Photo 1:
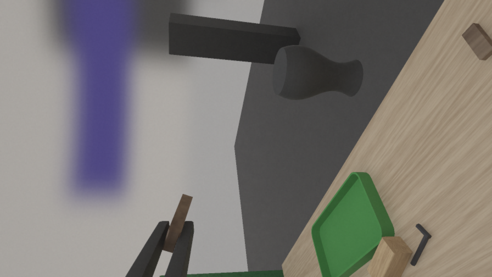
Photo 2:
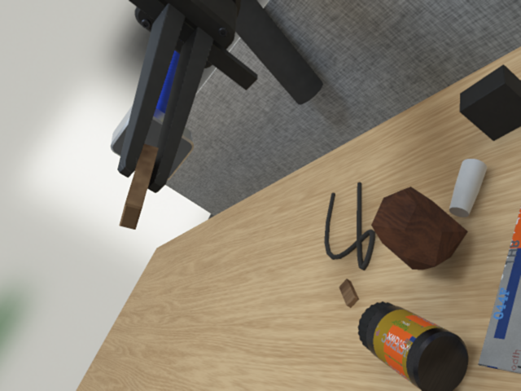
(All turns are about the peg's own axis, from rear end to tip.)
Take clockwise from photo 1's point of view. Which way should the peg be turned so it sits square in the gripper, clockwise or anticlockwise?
Anticlockwise

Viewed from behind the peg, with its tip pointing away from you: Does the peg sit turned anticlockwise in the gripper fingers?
No
